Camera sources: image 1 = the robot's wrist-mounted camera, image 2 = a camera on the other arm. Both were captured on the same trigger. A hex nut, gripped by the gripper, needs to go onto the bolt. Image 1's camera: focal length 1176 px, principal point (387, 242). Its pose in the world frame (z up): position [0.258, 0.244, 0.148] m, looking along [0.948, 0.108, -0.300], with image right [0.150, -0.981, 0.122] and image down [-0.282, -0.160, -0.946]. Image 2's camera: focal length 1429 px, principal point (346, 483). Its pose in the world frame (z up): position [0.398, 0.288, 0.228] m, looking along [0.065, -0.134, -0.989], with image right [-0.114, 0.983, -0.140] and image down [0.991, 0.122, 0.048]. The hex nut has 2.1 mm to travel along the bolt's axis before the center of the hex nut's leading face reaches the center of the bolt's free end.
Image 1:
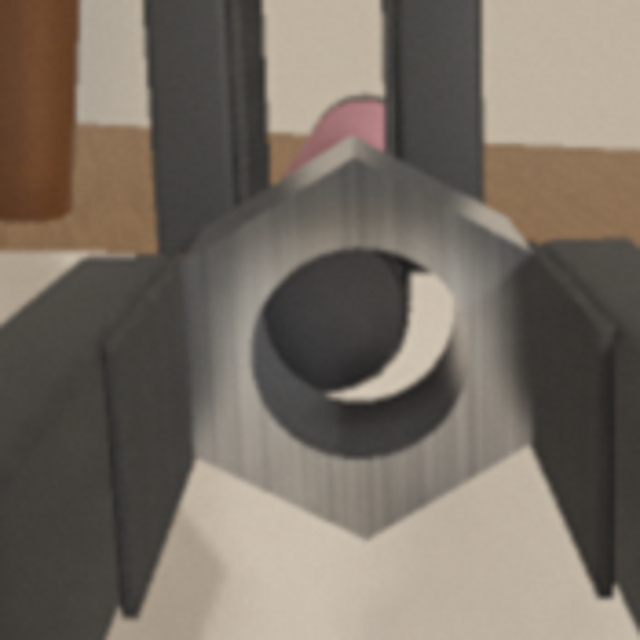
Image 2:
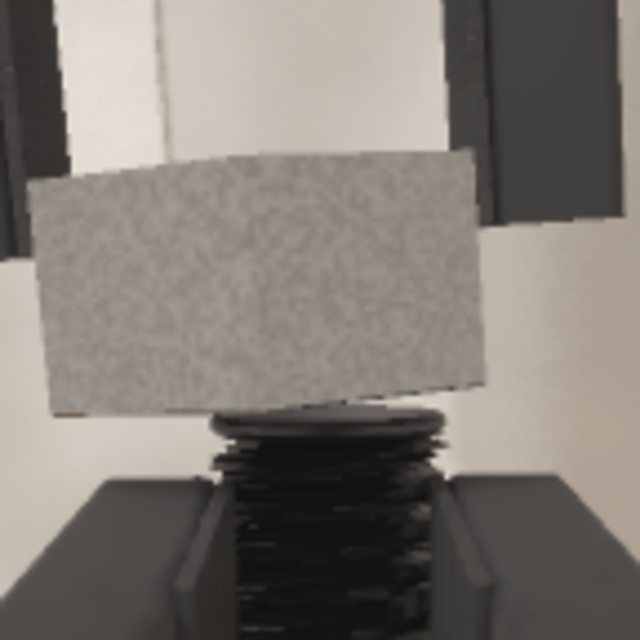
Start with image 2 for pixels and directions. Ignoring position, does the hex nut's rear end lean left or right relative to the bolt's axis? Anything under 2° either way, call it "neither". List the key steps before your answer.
Leading end at (273, 391)
20 mm back along its center line: (256, 178)
If it were straight, that would be at (269, 178)
The difference has a component of 12.8 px left
At about 10.68 px/mm, that's 12.8 / 10.68 = 1.2 mm
Its rear end leans asin(1.2 / 20) = 3° that way, so its leading end points right
Answer: Left
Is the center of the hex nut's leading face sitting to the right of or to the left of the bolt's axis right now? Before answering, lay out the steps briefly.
Leading end at (273, 391), bolt at (328, 412)
Gap along the axis ≈ 2.1 mm
Pushed straight on, it lands at (273, 413)
Its miss has a component of 54.5 px left
Scale that way ≈ 10.4 px/mm
Offset = 54.5 / 10.4 = 5.2 mm
Answer: Left
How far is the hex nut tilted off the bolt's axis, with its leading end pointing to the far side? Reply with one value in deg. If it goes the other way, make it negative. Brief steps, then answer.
If it were straight, the hex nut would be seen about 87° from end-on
It's seen about 86° from end-on
Its rear end leans 87 - 86 = 1° to the near side, so its leading end points to the far side
Answer: 1
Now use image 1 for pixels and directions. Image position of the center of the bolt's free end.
(319, 312)
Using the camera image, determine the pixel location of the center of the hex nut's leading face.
(358, 308)
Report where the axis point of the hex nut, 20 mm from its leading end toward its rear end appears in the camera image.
(360, 354)
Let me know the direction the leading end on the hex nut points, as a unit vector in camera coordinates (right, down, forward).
[-0.03, -0.20, 0.98]
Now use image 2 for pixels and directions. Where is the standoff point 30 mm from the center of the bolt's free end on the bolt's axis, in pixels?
(324, 94)
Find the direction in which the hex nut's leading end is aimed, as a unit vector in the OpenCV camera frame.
[0.07, 0.99, 0.14]
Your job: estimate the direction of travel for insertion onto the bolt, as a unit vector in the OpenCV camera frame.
[0.01, 0.99, 0.12]
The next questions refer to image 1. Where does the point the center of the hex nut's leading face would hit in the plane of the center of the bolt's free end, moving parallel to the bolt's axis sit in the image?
(359, 303)
